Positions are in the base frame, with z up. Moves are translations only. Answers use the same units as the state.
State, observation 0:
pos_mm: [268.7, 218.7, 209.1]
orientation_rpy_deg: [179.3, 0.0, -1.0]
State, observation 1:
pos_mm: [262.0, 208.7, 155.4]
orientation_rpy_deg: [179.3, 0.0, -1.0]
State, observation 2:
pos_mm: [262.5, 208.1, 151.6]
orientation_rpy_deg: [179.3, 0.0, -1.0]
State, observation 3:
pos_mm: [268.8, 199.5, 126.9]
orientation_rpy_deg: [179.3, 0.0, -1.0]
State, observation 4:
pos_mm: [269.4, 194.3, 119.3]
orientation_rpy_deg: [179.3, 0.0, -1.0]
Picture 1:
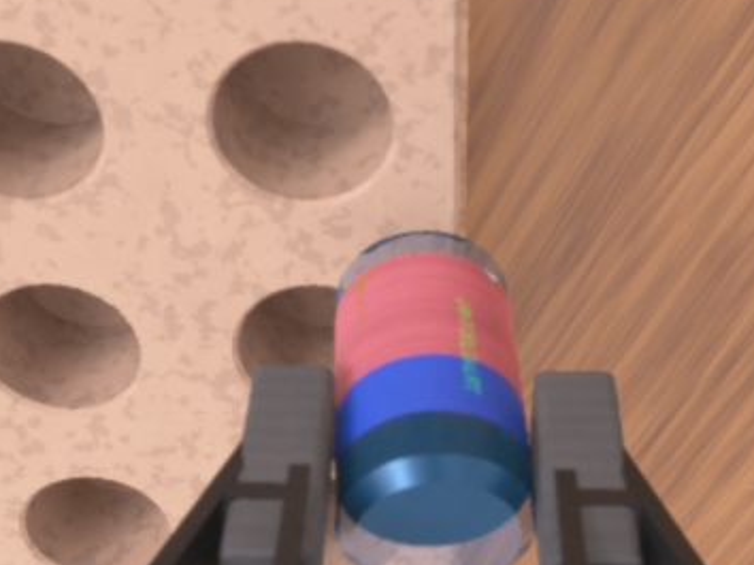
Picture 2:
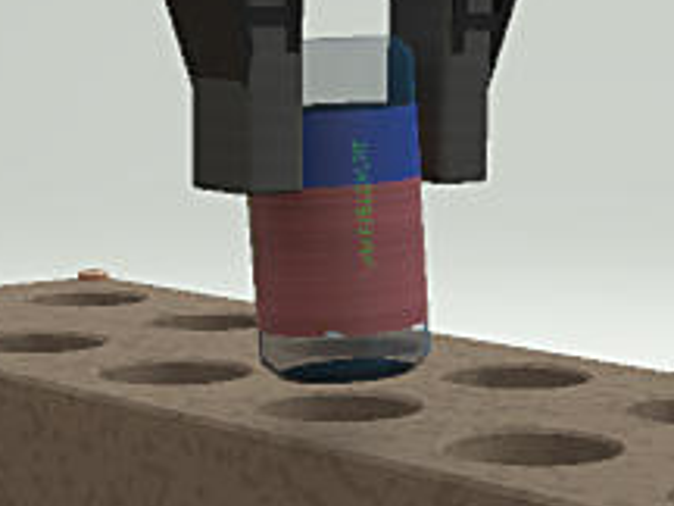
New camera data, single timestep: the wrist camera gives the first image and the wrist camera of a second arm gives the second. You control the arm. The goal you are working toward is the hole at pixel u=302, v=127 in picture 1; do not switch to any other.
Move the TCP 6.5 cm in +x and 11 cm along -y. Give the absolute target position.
[334.4, 84.3, 119.3]

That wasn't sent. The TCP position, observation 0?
[268.7, 218.7, 209.1]
